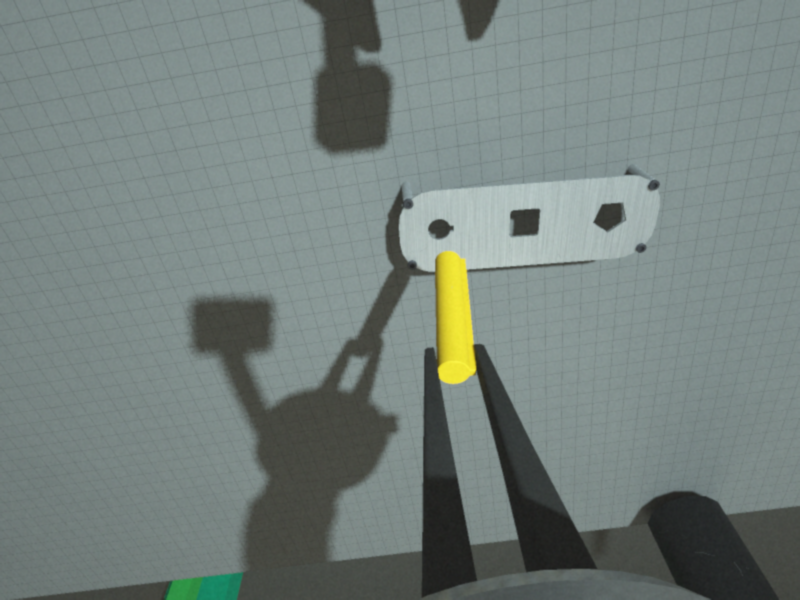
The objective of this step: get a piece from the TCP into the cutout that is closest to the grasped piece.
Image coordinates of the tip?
(447, 261)
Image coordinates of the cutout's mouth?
(439, 229)
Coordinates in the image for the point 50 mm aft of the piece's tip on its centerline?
(451, 341)
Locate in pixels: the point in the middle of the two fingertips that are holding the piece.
(453, 352)
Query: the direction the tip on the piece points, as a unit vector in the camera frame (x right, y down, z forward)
[0.04, -0.64, 0.77]
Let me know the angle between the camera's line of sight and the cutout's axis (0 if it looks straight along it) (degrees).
25°
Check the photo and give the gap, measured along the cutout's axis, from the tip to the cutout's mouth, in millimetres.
44.1 mm
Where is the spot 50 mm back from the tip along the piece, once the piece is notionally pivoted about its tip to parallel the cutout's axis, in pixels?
(462, 327)
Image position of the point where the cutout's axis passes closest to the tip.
(448, 271)
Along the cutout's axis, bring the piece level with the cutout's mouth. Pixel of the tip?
(438, 220)
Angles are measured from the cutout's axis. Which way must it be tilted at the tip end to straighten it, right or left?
left
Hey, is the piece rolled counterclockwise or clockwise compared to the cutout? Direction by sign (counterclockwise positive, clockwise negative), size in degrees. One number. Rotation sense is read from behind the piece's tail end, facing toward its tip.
-1
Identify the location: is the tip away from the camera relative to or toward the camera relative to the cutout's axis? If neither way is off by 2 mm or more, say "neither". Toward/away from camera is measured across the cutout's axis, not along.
toward
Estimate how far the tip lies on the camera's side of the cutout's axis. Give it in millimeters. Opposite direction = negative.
4.9
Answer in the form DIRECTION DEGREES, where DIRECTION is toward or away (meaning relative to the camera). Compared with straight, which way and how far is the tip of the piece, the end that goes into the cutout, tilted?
toward 6
